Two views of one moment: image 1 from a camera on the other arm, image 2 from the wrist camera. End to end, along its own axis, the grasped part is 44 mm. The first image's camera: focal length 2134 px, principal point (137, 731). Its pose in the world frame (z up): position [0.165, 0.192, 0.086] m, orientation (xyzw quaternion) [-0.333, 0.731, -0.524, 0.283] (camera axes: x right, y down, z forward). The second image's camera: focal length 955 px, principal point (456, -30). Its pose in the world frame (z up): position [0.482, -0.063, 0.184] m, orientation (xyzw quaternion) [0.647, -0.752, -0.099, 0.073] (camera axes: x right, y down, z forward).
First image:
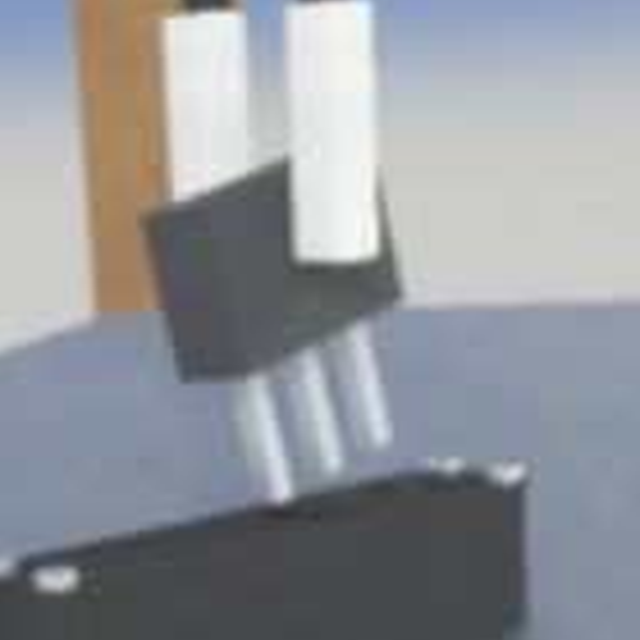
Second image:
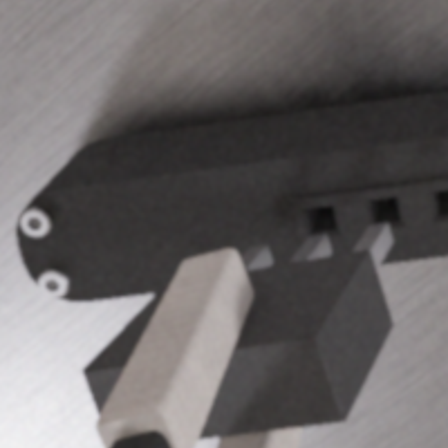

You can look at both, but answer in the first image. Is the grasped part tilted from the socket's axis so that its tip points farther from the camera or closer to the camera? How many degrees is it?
5 degrees farther
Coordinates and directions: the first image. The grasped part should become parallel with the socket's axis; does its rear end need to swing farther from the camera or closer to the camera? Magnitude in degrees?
5 degrees farther
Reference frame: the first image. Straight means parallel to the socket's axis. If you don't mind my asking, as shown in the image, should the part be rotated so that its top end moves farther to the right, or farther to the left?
Its top end should move 11° farther to the right.
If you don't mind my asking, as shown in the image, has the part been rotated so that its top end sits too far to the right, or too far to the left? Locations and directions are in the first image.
Its top end sits 11° too far to the left.
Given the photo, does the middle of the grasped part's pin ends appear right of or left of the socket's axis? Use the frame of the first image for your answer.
left
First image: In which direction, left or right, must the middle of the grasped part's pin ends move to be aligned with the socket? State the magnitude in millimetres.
7.2 mm right
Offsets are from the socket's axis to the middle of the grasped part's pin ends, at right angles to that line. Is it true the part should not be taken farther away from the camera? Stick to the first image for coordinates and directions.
No
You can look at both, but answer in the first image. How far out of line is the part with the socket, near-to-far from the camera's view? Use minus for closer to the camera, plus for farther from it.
-9.5 mm
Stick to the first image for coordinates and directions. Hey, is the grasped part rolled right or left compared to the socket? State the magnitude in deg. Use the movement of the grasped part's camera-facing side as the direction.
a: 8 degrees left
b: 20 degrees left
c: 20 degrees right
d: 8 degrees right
d
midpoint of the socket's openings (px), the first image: (375, 490)
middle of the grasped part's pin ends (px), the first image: (326, 471)
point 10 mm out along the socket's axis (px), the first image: (372, 425)
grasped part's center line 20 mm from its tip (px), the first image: (295, 340)
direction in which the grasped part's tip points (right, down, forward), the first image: [0.25, 0.91, 0.34]
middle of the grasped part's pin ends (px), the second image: (320, 244)
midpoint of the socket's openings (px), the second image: (385, 212)
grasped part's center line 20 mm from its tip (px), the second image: (276, 303)
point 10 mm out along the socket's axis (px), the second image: (379, 240)
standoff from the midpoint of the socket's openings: 5.1 mm
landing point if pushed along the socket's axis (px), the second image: (324, 230)
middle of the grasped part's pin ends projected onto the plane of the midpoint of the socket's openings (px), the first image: (327, 505)
